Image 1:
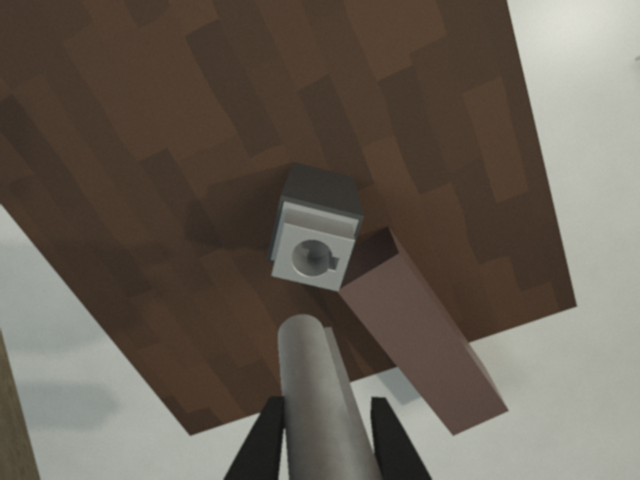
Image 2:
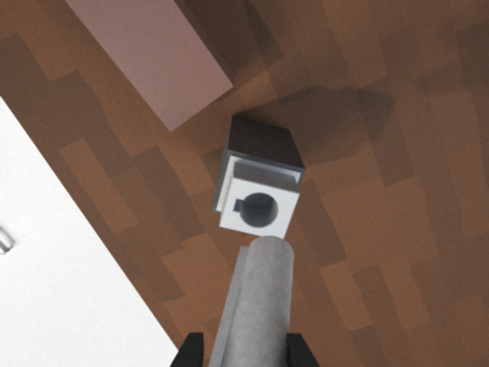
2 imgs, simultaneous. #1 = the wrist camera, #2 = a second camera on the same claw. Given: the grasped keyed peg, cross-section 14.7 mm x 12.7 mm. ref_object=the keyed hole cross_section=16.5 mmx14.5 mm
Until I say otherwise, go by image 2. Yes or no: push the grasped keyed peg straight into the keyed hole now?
No. Tilt the grasped keyed peg's tail end 10 degrees right and 5 degrees to the near side, pivoting on its tip. Turn it 15 degrees clockwise, as seen from its tail end. Shift the grasped keyed peg 2.5 mm left and 5.3 mm to the far side. Then push it straight in.
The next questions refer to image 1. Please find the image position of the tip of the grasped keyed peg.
[300, 334]
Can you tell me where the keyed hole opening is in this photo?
[312, 258]
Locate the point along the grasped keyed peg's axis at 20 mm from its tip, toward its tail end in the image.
[309, 381]
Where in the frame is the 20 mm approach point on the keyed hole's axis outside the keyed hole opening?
[309, 287]
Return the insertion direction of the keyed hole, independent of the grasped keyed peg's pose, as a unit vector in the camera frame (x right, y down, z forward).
[0.02, -0.40, 0.92]
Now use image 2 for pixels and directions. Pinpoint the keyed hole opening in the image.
[259, 210]
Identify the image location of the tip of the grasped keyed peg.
[270, 253]
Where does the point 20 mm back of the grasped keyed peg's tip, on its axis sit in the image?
[262, 309]
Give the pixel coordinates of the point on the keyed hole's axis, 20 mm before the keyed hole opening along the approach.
[261, 239]
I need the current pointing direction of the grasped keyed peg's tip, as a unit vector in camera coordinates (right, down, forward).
[0.18, -0.48, 0.86]
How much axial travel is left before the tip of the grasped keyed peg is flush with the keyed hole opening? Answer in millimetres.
35.7 mm
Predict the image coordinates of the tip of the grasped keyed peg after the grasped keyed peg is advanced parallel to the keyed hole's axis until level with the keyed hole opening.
[264, 197]
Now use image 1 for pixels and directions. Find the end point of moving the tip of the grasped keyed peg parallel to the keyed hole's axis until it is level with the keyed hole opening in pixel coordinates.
[307, 272]
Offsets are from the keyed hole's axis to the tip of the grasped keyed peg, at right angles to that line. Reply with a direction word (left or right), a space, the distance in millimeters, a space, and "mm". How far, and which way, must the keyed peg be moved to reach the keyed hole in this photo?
right 1.3 mm
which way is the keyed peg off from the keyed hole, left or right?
left
